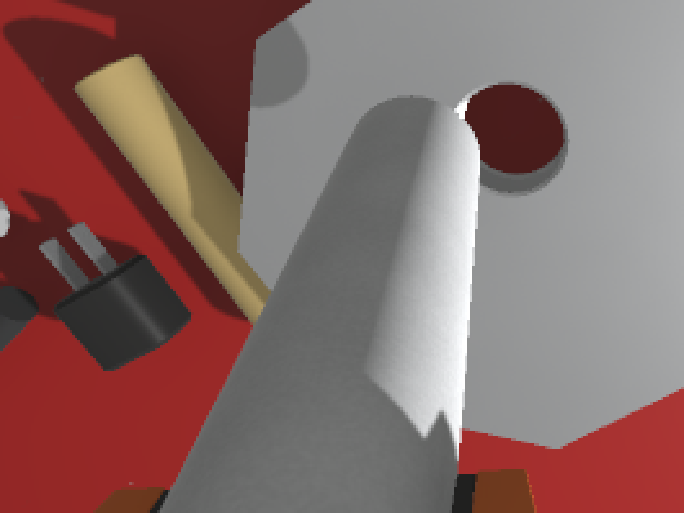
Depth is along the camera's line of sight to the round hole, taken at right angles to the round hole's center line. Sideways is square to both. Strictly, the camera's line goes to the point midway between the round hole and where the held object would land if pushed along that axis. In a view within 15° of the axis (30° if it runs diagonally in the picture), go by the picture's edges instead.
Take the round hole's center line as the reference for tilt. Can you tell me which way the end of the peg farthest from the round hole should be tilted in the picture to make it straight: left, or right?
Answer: Left

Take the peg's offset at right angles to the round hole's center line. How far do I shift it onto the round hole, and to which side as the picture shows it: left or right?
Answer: 18 mm to the right

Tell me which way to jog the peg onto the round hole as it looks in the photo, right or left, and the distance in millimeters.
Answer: Right, 18 millimeters

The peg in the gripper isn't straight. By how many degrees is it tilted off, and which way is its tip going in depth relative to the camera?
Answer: 2°, tip toward the camera

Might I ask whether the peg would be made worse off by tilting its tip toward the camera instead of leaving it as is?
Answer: Yes
